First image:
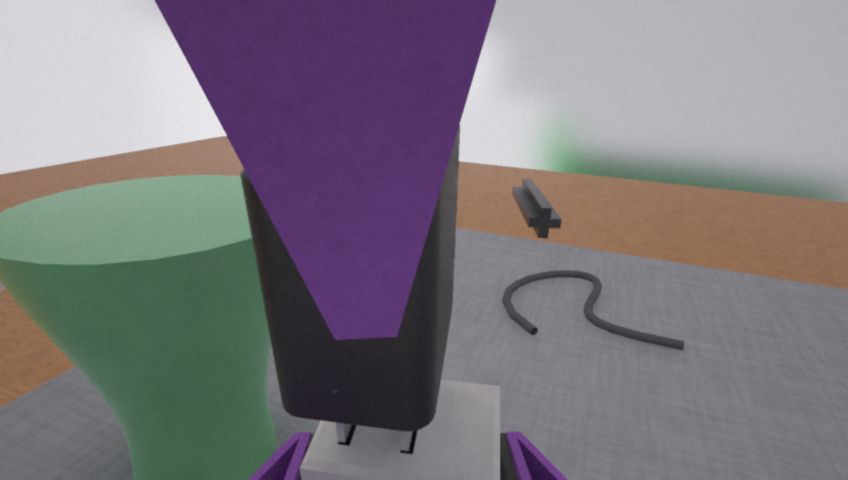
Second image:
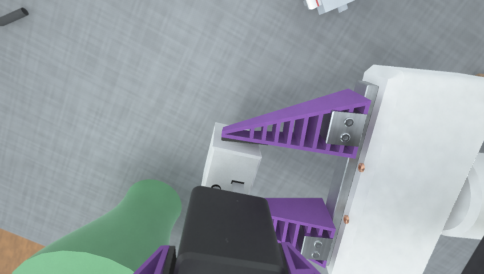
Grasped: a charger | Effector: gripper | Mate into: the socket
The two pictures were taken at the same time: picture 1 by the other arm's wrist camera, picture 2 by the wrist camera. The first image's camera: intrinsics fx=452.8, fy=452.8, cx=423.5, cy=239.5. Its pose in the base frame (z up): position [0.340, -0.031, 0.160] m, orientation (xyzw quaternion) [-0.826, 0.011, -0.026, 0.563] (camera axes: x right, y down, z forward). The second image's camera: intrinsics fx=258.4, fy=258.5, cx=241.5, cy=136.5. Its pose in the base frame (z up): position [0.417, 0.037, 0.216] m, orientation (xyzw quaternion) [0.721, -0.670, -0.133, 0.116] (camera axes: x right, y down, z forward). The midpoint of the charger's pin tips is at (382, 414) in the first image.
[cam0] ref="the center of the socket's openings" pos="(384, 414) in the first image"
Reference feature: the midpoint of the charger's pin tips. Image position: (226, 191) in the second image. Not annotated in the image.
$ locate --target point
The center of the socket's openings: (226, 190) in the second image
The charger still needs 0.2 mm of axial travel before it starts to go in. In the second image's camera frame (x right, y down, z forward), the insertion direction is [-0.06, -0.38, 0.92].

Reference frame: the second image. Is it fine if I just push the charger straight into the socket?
Yes. It's lined up and straight, so push it straight in.
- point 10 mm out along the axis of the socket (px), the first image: (382, 378)
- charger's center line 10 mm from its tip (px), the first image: (380, 378)
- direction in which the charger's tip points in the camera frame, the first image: [-0.01, 0.89, 0.45]
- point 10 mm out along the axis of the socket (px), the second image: (226, 201)
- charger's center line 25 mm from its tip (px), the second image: (226, 221)
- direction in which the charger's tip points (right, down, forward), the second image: [-0.06, -0.38, 0.92]
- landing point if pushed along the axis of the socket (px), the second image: (226, 191)
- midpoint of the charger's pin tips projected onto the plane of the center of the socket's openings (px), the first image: (382, 414)
